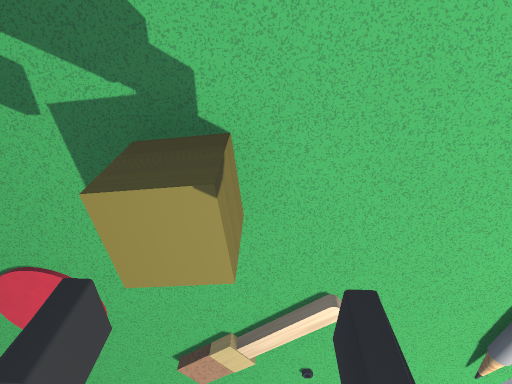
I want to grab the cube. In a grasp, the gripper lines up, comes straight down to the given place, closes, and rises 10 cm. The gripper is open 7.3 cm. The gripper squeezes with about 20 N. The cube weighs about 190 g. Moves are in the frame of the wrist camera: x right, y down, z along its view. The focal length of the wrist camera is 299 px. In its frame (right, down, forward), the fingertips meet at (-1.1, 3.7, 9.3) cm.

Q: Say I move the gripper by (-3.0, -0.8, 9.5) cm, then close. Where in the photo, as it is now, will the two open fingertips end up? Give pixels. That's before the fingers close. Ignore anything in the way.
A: (132, 235) and (248, 239)

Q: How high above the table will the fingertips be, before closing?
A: 2.3 cm

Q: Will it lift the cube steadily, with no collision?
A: Yes.

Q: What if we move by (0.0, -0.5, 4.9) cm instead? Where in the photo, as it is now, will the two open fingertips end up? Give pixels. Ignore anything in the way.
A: (156, 255) and (309, 260)

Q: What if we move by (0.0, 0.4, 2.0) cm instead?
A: (130, 295) and (322, 303)
